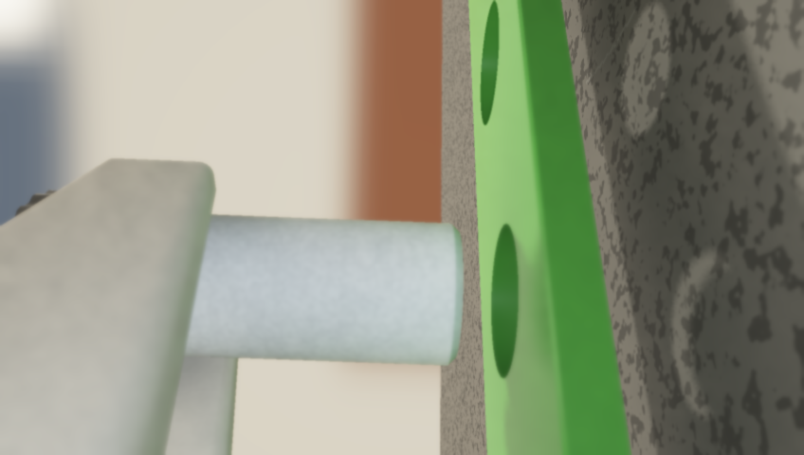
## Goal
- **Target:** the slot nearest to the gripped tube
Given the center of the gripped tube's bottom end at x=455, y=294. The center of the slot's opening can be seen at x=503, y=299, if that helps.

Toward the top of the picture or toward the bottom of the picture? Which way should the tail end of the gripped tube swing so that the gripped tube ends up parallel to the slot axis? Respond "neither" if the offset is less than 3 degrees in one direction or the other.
neither
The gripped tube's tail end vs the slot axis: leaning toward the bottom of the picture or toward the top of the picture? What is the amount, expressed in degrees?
0 degrees
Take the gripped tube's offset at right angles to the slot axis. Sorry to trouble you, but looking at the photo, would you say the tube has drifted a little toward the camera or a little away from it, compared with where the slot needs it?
toward
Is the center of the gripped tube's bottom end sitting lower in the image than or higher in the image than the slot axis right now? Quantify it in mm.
Higher, 0.5 mm
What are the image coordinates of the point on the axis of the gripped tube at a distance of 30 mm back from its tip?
x=228, y=285
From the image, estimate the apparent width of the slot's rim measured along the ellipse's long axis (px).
154 px
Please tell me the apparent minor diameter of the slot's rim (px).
28 px
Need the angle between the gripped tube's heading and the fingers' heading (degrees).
90 degrees
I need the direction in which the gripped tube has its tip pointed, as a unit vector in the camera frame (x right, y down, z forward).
[1.00, 0.04, 0.01]
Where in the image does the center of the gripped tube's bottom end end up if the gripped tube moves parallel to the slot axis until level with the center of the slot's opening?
x=504, y=295
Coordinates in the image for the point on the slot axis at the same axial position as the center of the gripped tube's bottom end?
x=454, y=298
